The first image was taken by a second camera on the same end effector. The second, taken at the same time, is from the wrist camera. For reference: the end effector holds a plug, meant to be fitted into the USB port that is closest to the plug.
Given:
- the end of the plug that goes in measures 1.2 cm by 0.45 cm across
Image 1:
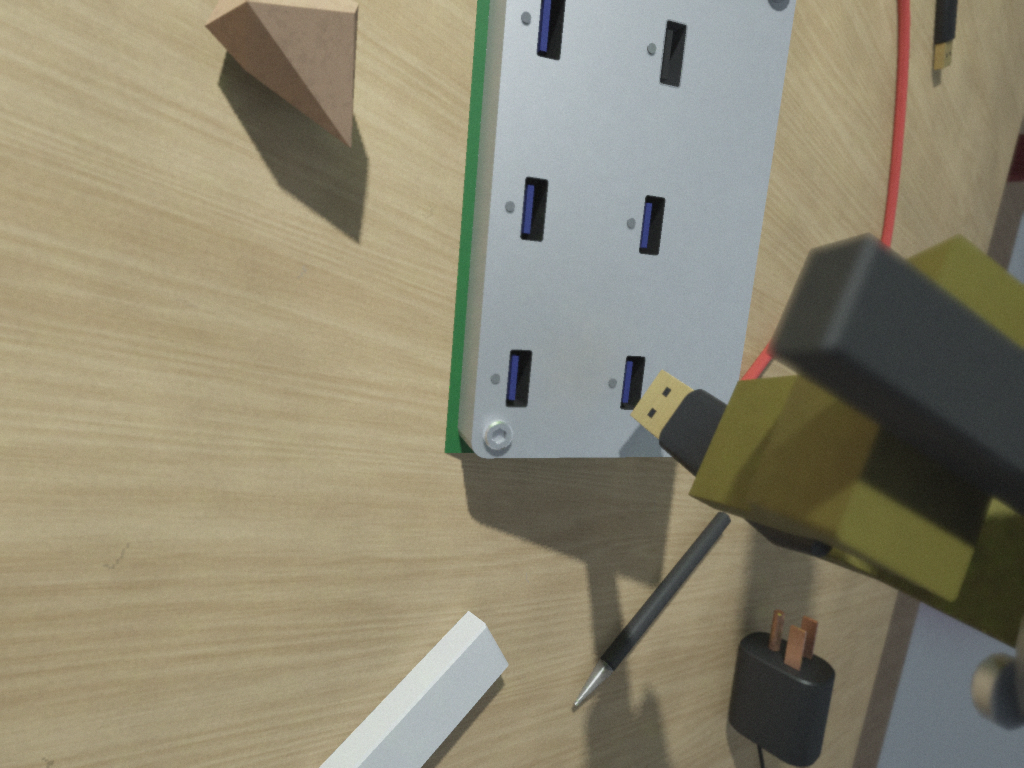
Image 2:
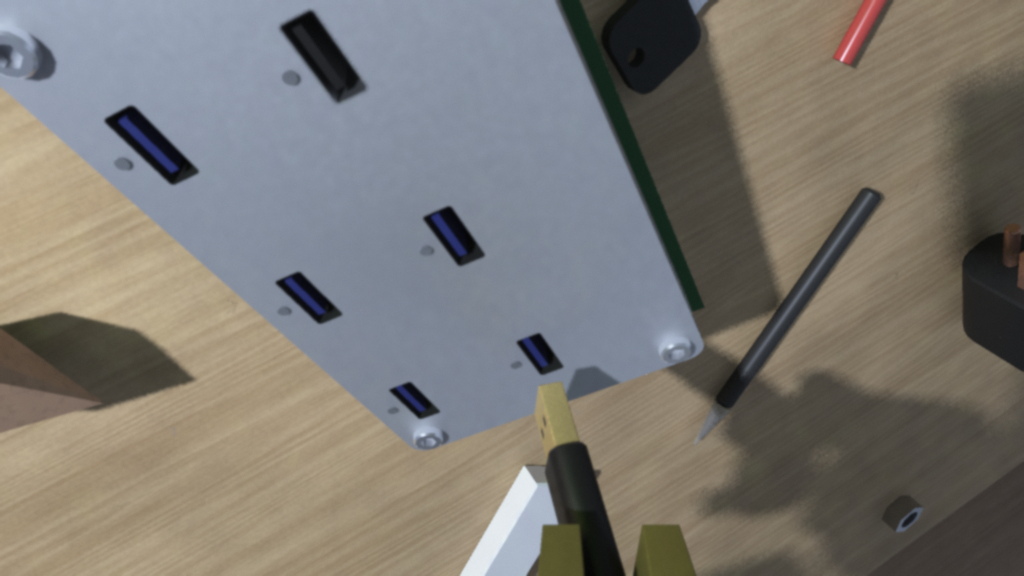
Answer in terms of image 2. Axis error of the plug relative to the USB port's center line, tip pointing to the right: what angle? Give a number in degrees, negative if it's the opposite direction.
-5.6
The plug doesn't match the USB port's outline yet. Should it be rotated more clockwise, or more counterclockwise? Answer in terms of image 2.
It should be rotated more counterclockwise.
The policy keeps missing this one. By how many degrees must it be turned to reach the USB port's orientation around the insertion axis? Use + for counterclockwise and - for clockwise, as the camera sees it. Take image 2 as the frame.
25.2°
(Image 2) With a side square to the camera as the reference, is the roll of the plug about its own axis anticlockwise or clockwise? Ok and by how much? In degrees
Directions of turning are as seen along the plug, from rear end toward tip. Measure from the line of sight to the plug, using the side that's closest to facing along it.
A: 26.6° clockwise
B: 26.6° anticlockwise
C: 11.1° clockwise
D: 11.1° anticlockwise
C
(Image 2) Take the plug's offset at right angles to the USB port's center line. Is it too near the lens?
No
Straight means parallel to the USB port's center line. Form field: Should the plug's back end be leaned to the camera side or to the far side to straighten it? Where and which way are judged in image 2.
The back end should be leaned 10.6° to the camera side.
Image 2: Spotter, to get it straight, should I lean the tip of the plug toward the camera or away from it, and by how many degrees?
Away from the camera, 10.6°
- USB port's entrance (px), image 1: (632, 383)
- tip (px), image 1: (651, 396)
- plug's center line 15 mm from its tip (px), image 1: (692, 426)
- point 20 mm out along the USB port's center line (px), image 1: (683, 400)
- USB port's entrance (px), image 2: (540, 354)
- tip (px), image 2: (547, 397)
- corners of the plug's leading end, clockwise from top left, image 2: (538, 384), (562, 380), (556, 408), (534, 413)
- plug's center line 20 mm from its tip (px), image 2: (576, 500)
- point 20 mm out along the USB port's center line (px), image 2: (555, 443)
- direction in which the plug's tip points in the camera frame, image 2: [-0.22, -0.81, 0.54]
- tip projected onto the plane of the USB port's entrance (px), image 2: (541, 358)
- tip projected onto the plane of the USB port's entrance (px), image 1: (630, 388)
